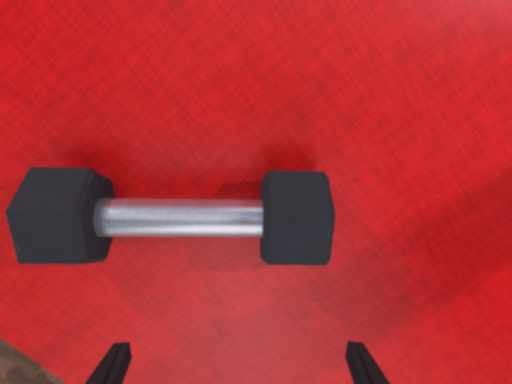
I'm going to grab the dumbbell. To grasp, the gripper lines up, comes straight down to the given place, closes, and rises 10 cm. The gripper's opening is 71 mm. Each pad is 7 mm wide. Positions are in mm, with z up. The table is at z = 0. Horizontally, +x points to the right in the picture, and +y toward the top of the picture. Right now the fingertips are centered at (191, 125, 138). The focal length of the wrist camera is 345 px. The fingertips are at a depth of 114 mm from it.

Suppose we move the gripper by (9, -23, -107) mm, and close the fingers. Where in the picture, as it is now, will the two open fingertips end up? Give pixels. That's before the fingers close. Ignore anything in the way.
(201, 246) and (311, 247)

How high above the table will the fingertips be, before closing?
31 mm

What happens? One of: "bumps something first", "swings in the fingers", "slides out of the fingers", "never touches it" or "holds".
bumps something first

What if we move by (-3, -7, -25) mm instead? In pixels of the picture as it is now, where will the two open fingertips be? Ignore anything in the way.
(144, 314) and (319, 314)

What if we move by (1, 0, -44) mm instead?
(163, 271) and (320, 272)

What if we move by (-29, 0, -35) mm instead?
(85, 285) and (255, 286)
